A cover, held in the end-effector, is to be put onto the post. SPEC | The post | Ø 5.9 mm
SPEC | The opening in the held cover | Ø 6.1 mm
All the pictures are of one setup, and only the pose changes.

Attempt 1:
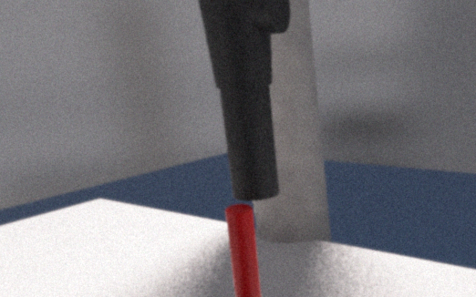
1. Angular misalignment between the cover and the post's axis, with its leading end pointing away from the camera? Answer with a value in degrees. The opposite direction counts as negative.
-1
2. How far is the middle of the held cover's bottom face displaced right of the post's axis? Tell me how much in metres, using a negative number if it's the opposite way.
+0.0042
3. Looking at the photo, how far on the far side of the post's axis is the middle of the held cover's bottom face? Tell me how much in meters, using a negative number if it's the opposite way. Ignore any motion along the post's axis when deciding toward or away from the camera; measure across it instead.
+0.0075
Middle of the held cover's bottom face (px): (256, 195)
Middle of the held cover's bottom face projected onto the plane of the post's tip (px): (256, 196)

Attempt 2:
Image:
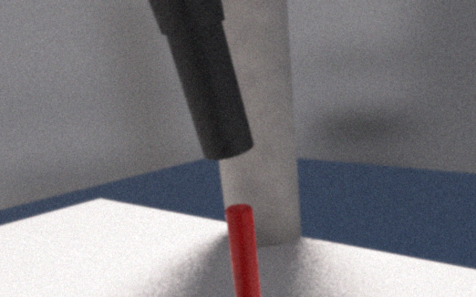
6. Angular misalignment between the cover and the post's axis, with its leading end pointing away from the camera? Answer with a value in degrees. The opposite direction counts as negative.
+6
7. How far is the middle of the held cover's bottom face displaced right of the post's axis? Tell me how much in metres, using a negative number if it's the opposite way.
-0.0007
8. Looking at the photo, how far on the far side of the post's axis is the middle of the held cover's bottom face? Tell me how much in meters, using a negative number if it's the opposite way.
-0.0010
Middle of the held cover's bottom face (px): (229, 151)
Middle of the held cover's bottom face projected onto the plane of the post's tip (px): (235, 208)

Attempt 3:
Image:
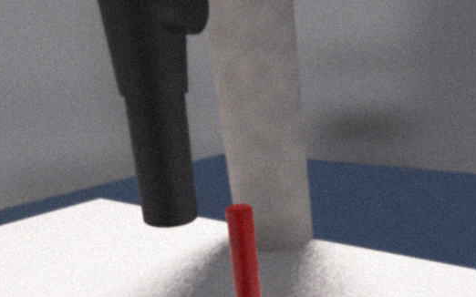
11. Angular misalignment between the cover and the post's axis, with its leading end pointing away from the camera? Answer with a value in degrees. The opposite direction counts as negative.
+3
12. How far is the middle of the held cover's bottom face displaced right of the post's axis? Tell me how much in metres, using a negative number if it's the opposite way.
-0.0139
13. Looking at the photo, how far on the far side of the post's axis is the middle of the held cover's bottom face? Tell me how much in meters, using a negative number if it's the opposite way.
-0.0077
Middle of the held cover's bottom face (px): (171, 219)
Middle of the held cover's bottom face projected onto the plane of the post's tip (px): (171, 224)

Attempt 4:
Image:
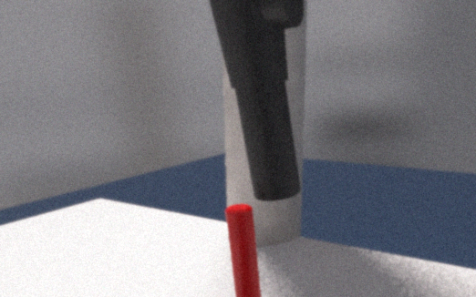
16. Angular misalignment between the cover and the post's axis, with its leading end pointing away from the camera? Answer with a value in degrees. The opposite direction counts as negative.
+1
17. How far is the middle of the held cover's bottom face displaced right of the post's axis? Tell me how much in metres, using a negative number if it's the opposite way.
+0.0087
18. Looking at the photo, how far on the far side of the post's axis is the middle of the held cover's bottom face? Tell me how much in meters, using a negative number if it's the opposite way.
+0.0050
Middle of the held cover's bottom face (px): (277, 194)
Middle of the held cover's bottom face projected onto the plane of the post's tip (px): (277, 197)
